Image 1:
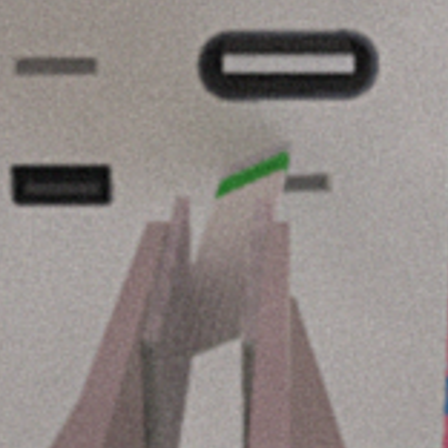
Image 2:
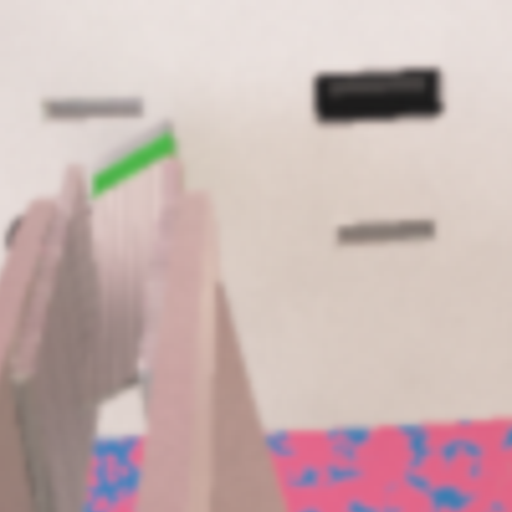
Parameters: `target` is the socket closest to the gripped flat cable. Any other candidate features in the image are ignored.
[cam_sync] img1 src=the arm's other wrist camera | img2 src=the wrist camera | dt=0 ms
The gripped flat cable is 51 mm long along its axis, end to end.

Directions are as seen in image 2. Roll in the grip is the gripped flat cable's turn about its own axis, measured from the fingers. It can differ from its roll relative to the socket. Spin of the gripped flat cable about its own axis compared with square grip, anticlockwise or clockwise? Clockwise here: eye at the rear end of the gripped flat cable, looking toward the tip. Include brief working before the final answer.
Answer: Across its tip, its midline runs from (96, 166) to (172, 121)
Square in the fingers, that would run from (89, 147) to (178, 140)
So it's rolled about 27° anticlockwise
Answer: Anticlockwise
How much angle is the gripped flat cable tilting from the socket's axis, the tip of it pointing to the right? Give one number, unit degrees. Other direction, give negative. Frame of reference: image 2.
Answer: -5
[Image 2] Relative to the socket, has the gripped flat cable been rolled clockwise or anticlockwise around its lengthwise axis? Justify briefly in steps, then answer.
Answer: Across its tip, its midline runs from (96, 166) to (172, 121)
Matched to the socket, that would run from (89, 147) to (178, 140)
So it's rolled about 27° anticlockwise
Answer: Anticlockwise
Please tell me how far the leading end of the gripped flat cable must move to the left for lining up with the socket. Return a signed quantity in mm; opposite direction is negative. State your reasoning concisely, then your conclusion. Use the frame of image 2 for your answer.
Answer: Tip at (134, 144), socket at (94, 110)
Gap along the axis ≈ 0.7 mm
Pushed straight in, it lands at (134, 141)
Its miss has a component of 48.4 px to the right
Scale that way ≈ 9.72 px/mm
Offset = 48.4 / 9.72 = 5.0 mm
Answer: 5.0
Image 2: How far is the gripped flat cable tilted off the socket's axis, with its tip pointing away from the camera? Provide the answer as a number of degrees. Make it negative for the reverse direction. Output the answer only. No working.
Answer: 4
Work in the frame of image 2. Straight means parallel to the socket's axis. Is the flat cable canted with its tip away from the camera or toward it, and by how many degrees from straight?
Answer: Tip away from the camera, 4°
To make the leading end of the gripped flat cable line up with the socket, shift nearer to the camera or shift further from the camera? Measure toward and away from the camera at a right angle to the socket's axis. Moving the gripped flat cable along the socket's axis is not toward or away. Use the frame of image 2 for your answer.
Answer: Nearer
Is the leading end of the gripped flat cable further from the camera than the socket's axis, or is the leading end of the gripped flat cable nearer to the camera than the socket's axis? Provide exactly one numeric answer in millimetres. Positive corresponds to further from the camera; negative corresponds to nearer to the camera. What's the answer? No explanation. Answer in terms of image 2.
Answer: 1.9
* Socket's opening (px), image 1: (288, 183)
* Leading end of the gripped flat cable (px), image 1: (258, 158)
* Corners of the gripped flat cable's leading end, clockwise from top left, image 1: (224, 168), (288, 139), (292, 147), (228, 176)
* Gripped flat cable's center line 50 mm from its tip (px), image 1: (205, 342)
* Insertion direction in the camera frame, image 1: [-0.07, -0.23, 0.97]
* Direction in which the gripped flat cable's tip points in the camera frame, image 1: [0.05, -0.27, 0.96]
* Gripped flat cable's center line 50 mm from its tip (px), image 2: (132, 375)
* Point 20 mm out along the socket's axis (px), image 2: (64, 190)
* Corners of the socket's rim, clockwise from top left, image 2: (44, 102), (142, 98), (144, 117), (46, 121)
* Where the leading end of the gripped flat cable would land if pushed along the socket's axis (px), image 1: (258, 156)
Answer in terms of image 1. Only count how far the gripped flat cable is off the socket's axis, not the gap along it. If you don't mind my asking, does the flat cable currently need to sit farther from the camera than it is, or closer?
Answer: farther
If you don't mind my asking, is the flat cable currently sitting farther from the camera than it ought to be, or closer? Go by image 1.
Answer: closer
